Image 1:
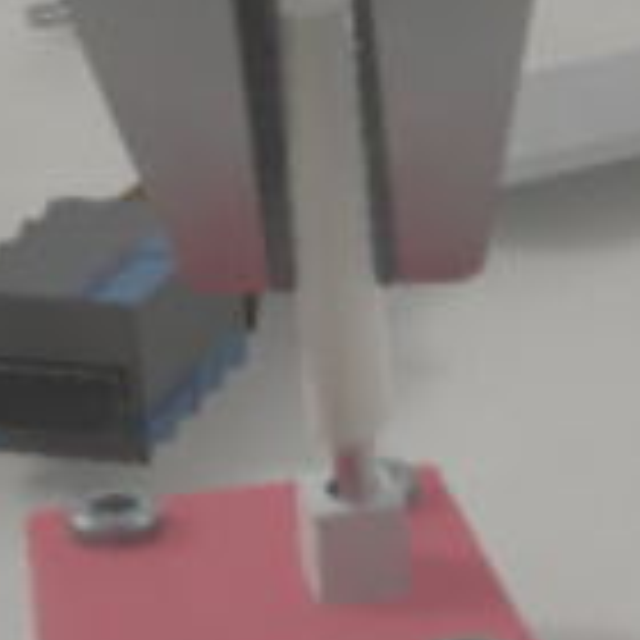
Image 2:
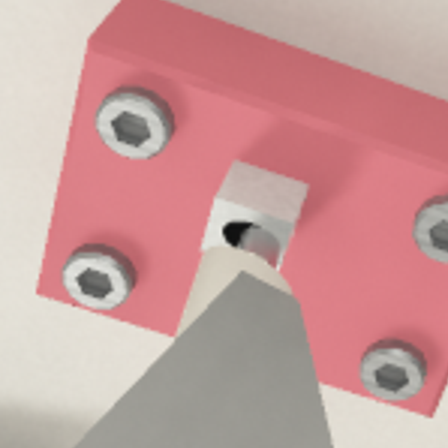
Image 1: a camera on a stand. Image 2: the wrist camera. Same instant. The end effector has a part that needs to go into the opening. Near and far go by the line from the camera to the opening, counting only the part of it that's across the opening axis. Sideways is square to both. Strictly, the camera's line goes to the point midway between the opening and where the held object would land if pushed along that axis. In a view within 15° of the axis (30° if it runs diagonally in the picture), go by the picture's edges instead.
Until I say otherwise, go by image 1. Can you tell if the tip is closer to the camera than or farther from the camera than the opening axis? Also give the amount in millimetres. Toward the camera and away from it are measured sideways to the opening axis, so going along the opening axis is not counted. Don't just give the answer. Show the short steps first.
Image 1: tip at (358, 492), opening at (350, 488)
Image 2: tip at (262, 241), opening at (246, 237)
Let g be the gap along the axis, d the offset away from image 1's camera, and s the offset to the right in image 1
s ≈ 0.5 mm
In image 1 it looks -0.3 mm out along the axis: 0.91 g + 0.4 d = -0.3
In image 2 it looks 1.3 mm across the axis (right is positive): -1.0 d + 0.07 s = 1.3
Solving: g = 0.2 mm, d = -1.3 mm
Answer: Closer, 1.3 mm

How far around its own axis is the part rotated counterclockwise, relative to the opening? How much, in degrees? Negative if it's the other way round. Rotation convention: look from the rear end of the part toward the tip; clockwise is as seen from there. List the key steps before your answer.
Across its tip, its midline runs from (338, 492) to (378, 493)
Matched to the opening, that would run from (337, 496) to (378, 489)
So it's rolled about 25° clockwise
Answer: -25

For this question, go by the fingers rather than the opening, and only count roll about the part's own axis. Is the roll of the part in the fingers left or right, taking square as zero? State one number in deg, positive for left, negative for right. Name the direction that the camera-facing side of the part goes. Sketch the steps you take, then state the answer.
Across its tip, its midline runs from (338, 492) to (378, 493)
Square in the fingers, that would run from (337, 493) to (379, 491)
So it's rolled about 11° left
Answer: 11

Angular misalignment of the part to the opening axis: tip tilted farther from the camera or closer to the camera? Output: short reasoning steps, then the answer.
Tip at (358, 492)
30 mm back along its center line: (315, 36)
If it were straight, that would be at (335, 27)
The difference has a component of 7.2 px closer to the camera
At about 4.74 px/mm, that's 7.2 / 4.74 = 1.5 mm
Its rear end leans asin(1.5 / 30) = 3° that way, so its tip points farther from the camera
Answer: Farther

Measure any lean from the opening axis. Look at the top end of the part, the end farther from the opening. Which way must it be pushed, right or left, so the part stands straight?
Right

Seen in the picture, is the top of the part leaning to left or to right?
left

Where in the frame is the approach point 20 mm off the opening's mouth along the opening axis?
(335, 186)

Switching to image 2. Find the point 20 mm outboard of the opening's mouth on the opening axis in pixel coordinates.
(178, 386)

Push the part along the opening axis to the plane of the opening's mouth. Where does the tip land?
(263, 240)

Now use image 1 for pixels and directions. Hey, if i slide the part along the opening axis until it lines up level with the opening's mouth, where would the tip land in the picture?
(358, 496)

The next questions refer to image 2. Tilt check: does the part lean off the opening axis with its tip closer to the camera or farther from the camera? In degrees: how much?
Closer, 2°

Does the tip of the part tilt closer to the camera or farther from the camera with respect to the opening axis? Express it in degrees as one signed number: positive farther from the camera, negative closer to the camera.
-2

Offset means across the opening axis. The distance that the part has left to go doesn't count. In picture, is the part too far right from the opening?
Yes

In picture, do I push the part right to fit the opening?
No
